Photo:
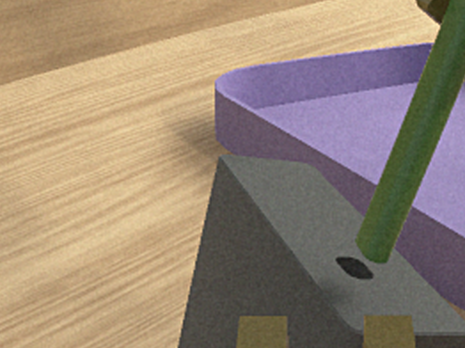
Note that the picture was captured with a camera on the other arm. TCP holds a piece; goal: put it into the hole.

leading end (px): (371, 250)
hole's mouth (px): (354, 267)
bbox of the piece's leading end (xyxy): [355, 237, 387, 264]
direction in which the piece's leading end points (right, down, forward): [-0.31, 0.84, 0.45]
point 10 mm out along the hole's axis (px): (369, 218)
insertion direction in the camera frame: [-0.25, 0.91, 0.35]
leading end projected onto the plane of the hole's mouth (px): (360, 287)

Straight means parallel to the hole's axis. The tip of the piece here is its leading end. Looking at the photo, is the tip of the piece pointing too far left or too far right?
It's pointing too far left.

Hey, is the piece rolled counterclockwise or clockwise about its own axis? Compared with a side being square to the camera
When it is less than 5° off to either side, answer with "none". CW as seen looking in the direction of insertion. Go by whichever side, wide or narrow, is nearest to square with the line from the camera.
counterclockwise

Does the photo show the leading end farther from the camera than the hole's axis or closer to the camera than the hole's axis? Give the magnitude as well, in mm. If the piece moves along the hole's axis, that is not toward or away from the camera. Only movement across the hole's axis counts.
7.6 mm closer

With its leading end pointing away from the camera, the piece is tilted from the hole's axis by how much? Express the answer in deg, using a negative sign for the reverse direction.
5.9

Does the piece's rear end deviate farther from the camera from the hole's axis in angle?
no
